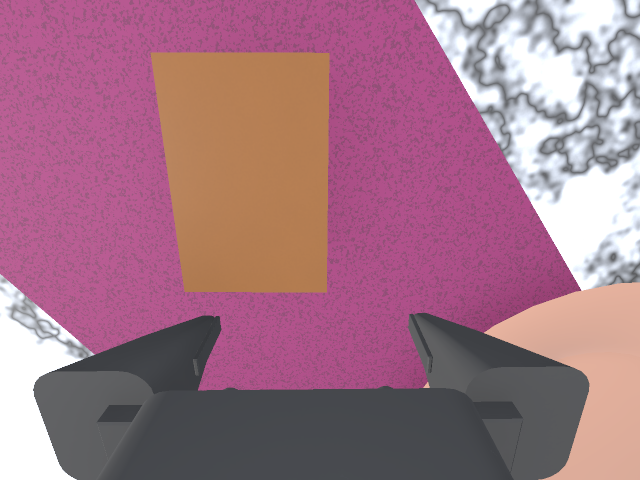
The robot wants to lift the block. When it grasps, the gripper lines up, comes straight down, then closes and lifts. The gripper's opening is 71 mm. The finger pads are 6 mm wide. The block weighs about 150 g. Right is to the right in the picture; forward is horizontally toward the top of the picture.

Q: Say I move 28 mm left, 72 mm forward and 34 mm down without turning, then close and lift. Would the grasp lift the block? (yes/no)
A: yes
